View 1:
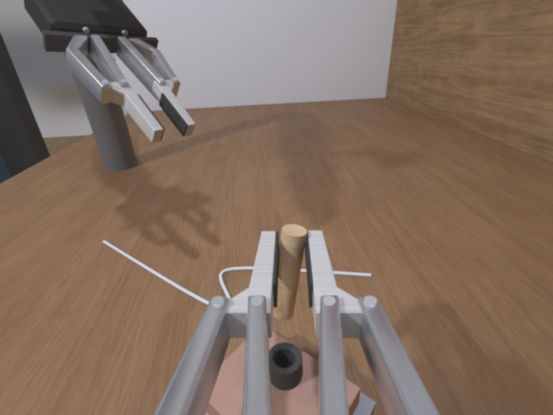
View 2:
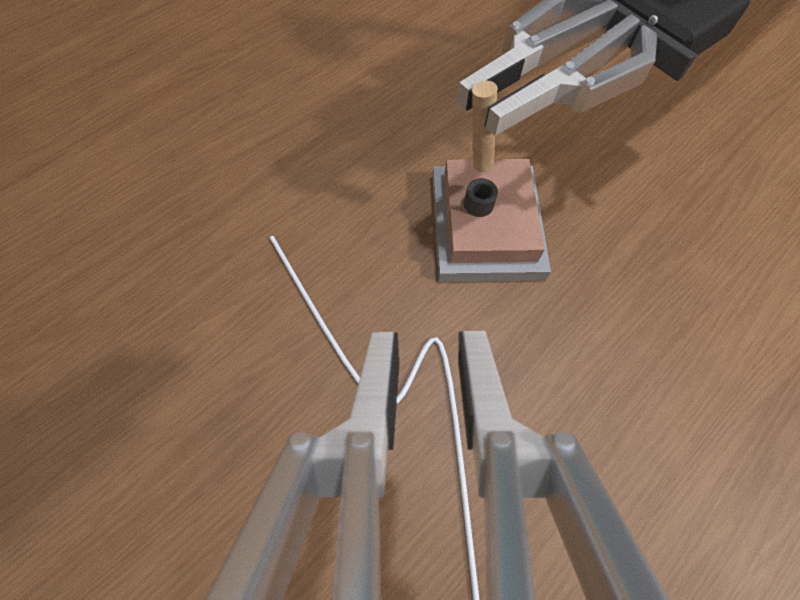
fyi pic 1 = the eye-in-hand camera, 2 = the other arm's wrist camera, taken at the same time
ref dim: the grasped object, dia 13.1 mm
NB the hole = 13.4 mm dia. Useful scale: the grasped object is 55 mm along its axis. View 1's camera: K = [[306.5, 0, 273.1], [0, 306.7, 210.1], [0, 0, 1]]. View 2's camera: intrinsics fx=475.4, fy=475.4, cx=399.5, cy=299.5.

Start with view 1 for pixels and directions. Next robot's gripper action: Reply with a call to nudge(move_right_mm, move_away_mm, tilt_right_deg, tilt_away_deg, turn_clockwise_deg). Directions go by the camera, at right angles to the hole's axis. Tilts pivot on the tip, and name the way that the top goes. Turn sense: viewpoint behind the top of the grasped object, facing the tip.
nudge(0.2, -6.5, -8, -4, 0)
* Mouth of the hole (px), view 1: [284, 357]
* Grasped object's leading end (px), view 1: [282, 312]
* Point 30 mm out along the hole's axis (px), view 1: [283, 322]
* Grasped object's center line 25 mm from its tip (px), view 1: [287, 277]
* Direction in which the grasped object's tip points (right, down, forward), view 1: [-0.10, 0.91, 0.41]
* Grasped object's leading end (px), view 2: [483, 164]
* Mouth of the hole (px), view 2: [482, 190]
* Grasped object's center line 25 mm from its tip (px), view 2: [483, 133]
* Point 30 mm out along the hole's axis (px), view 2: [490, 160]
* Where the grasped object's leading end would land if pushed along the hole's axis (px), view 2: [475, 195]
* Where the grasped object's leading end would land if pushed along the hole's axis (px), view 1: [283, 347]

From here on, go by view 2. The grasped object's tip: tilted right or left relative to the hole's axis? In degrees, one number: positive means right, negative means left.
+9

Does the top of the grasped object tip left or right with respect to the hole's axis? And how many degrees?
9° left
